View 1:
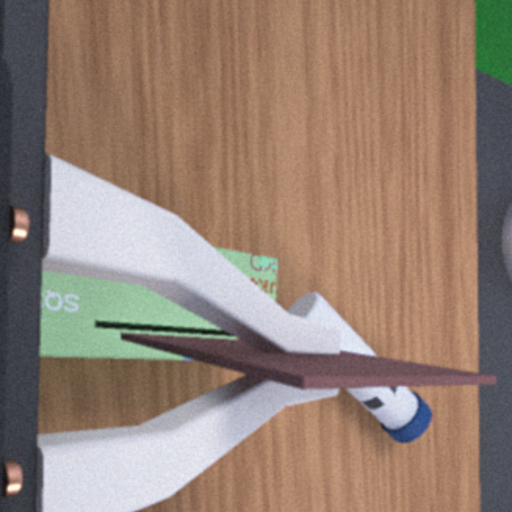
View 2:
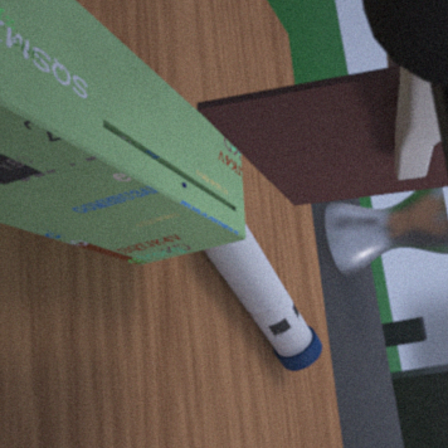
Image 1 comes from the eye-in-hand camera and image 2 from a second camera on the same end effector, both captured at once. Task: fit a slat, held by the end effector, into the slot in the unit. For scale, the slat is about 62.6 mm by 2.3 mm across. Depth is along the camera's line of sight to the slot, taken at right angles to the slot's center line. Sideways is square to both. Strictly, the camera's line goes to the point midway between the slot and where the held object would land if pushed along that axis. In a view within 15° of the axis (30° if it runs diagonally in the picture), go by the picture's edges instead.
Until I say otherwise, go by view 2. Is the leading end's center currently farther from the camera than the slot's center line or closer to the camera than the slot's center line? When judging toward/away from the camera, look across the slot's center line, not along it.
closer
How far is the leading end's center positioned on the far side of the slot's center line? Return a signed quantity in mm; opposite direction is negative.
-2.9
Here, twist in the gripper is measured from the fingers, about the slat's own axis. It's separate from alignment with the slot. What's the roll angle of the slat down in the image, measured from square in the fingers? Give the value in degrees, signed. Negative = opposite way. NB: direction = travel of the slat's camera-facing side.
0
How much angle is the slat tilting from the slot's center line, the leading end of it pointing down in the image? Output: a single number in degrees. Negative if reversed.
-6
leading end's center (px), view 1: (219, 341)
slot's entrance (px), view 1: (187, 330)
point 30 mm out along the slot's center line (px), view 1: (220, 328)
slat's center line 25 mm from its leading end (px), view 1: (257, 348)
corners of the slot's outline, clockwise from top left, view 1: (95, 320), (260, 332), (260, 338), (94, 327)
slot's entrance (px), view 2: (183, 175)
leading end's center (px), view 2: (256, 165)
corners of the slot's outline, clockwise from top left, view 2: (103, 119), (235, 206), (235, 211), (103, 126)
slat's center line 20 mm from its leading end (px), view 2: (310, 157)
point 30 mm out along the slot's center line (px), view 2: (256, 153)
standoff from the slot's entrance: 29.7 mm
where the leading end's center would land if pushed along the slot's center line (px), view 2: (183, 186)
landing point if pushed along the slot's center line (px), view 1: (186, 342)
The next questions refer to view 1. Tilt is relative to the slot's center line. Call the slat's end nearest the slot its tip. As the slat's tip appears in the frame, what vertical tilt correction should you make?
Tip tilted down
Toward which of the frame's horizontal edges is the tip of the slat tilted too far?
Toward the top edge
